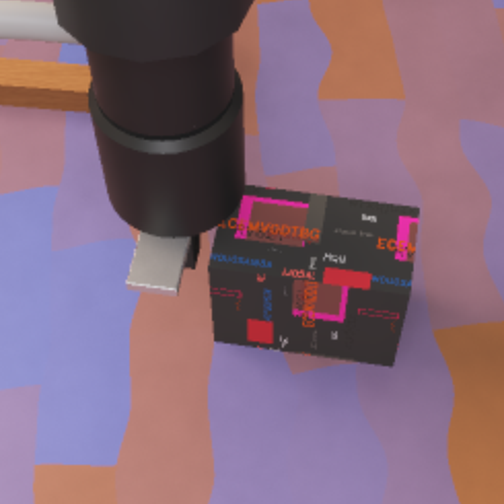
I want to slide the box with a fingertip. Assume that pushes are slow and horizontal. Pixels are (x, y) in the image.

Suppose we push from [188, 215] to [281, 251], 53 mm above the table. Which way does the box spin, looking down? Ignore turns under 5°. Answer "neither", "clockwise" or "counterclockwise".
neither
